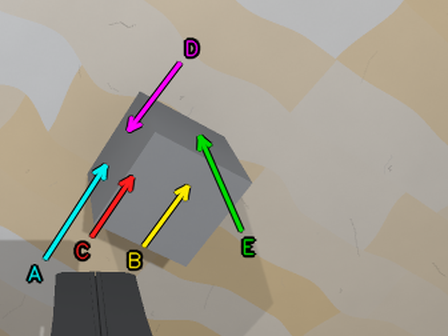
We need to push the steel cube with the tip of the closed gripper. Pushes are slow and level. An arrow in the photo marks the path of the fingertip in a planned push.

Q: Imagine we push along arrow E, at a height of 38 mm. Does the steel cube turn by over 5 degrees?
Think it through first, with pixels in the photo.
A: The push goes from [241, 229] to [200, 137].
In the photo, it goes mostly up.
The center of mass is at [162, 177]. Projected to the push's height, it's at [167, 192].
The push's line passes right of the center of mass.
Pushing up, right of the center of mass, turns it counterclockwise.
Answer: Yes
